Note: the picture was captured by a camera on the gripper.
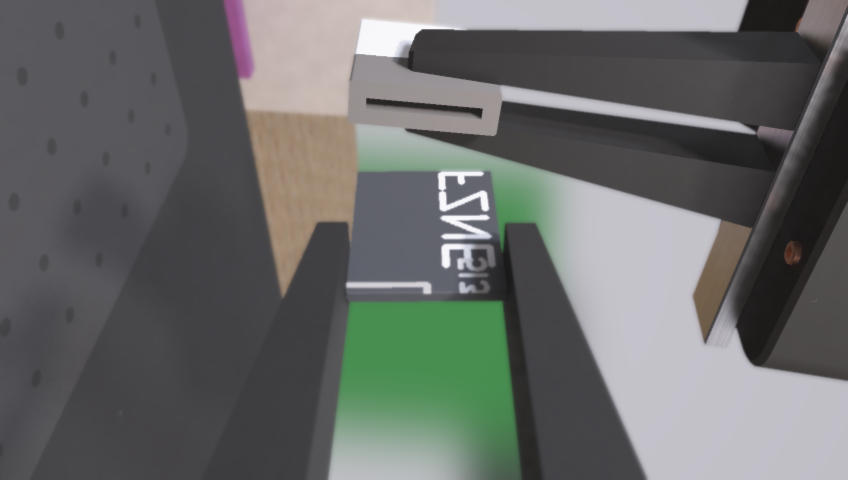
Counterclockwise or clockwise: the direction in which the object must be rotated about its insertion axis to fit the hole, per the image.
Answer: clockwise

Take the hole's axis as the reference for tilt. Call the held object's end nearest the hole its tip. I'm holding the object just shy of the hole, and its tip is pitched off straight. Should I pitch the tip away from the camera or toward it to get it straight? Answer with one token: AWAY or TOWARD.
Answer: AWAY

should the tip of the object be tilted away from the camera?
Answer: yes

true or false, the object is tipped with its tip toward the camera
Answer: true
